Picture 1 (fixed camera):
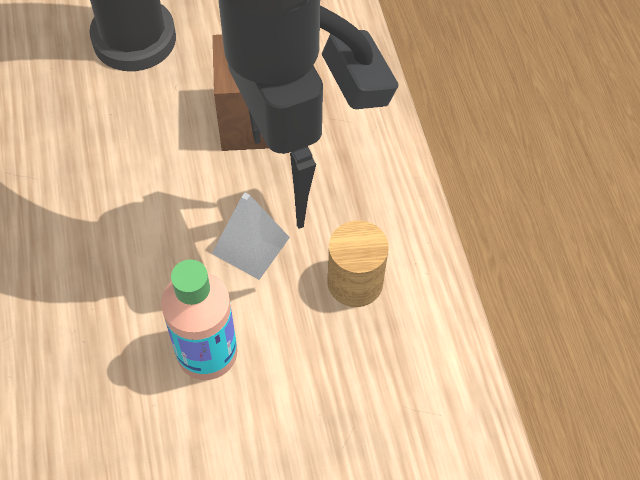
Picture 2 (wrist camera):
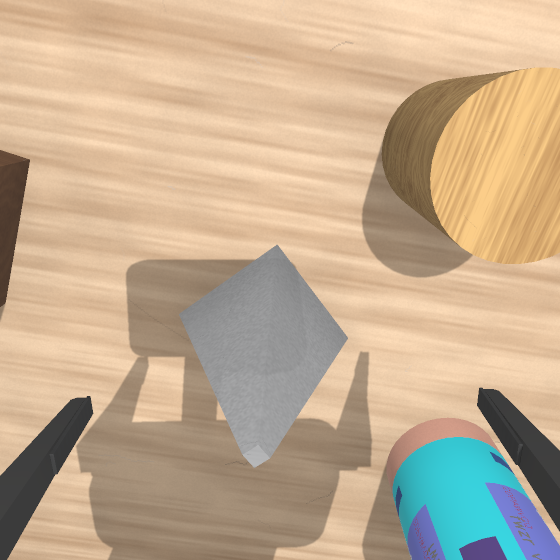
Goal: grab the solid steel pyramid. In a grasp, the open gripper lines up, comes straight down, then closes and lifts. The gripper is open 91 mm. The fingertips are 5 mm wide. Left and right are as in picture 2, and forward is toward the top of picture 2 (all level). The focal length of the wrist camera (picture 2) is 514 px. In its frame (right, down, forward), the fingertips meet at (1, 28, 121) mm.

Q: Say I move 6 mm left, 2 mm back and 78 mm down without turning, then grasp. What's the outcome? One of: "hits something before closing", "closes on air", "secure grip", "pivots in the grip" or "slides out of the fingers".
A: slides out of the fingers

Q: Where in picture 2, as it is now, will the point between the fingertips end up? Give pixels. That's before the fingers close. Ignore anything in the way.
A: (267, 292)

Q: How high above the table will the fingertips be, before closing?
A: 26 mm

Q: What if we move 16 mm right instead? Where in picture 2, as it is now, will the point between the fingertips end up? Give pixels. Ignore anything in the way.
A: (354, 400)

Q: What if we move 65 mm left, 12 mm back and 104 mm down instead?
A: (132, 293)

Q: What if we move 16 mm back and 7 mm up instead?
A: (284, 475)

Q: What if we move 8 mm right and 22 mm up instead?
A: (326, 462)
